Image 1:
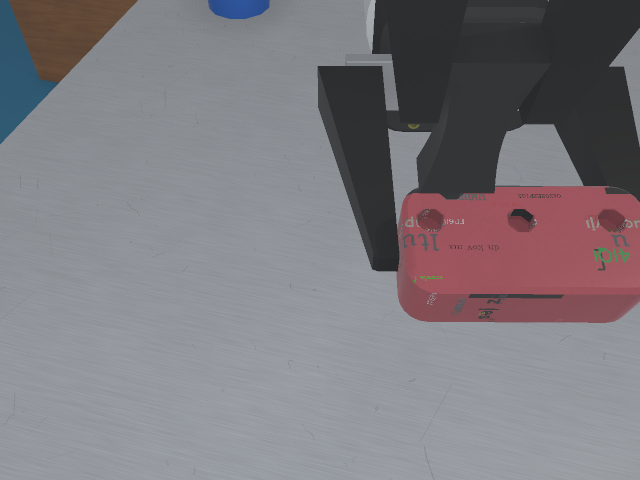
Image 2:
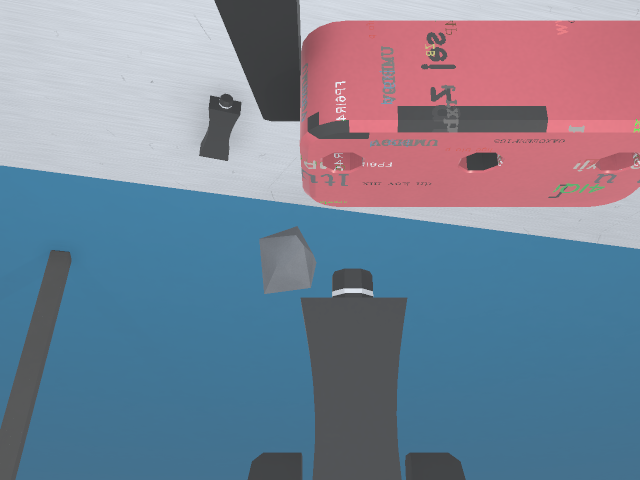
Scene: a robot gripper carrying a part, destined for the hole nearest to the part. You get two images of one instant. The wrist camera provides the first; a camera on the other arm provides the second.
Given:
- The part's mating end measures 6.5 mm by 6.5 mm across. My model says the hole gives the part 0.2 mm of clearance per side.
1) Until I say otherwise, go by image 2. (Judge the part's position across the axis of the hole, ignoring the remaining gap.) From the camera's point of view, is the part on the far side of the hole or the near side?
The far side
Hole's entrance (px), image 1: (430, 219)
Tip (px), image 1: (450, 188)
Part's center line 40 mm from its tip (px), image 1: (492, 60)
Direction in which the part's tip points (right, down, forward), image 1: [0.01, 0.50, 0.87]
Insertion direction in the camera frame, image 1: [0.01, 0.50, 0.87]
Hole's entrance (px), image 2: (342, 162)
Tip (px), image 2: (351, 273)
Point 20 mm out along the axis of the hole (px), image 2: (344, 274)
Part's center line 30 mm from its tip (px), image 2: (355, 469)
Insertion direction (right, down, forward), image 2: [0.00, -0.93, 0.36]
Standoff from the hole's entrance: 18.9 mm
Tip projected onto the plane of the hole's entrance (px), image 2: (350, 170)
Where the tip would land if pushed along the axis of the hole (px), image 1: (437, 229)
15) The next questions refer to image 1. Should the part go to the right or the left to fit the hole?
It should go to the left.
